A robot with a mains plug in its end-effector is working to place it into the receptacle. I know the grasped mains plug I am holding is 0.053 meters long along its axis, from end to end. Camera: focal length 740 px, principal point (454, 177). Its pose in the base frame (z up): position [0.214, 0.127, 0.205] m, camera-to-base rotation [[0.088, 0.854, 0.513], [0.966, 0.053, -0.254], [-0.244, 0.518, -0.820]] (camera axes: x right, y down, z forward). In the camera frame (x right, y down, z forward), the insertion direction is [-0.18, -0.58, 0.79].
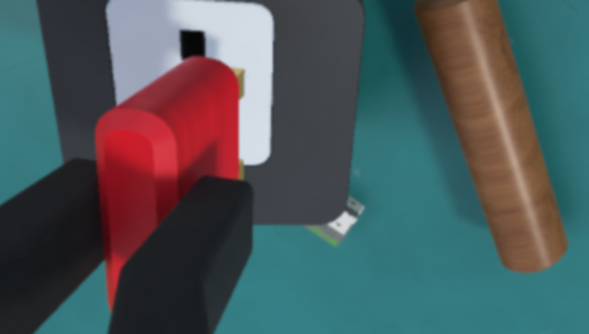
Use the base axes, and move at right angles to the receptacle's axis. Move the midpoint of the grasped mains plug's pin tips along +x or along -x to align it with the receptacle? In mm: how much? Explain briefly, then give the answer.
Move right ≈ -10.4 mm, along [0.36, 0.83, -0.42]
Move farther from the camera ≈ -0.5 mm, along [0.93, -0.37, 0.06]
x: -10.4 × 0.36 + -0.5 × 0.93 = -4.2 mm
Answer: -x, 4.2 mm
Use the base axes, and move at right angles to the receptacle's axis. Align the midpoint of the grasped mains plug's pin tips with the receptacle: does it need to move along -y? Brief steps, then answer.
Move right ≈ -10.4 mm, along [0.36, 0.83, -0.42]
Move farther from the camera ≈ -0.5 mm, along [0.93, -0.37, 0.06]
y: -10.4 × 0.83 + -0.5 × -0.37 = -8.4 mm
Answer: yes
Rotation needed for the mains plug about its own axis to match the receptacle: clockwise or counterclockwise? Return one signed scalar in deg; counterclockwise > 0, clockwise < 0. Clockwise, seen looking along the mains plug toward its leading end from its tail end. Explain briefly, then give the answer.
Across its leading end, its midline runs from (227, 125) to (244, 127)
Matched to the receptacle, that would run from (227, 124) to (244, 127)
So it's rolled about 1° counterclockwise
Answer: -1
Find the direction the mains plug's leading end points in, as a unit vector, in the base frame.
[0.13, -0.21, -0.97]
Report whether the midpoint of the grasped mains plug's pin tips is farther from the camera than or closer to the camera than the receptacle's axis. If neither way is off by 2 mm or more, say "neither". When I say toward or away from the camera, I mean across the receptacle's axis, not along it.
neither
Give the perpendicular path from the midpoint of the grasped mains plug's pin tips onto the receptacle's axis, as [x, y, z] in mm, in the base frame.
[-4.2, -8.5, 4.3]
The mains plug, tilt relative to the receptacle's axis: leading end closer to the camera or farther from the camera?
farther
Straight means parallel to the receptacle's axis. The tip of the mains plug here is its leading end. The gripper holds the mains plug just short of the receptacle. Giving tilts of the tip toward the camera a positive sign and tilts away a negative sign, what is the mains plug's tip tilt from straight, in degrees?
-8°
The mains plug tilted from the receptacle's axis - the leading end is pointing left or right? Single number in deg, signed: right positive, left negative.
16
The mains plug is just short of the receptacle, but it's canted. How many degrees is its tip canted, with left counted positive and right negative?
-16°
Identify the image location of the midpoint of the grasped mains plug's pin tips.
(236, 126)
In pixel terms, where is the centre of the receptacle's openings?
(194, 87)
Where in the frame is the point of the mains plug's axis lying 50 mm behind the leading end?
(142, 226)
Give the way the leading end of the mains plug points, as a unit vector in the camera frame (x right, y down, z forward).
[0.05, -0.40, 0.91]
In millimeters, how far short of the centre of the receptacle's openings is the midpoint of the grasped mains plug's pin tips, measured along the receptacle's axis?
13.7 mm
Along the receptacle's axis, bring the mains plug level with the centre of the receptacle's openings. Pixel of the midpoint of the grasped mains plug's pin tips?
(239, 96)
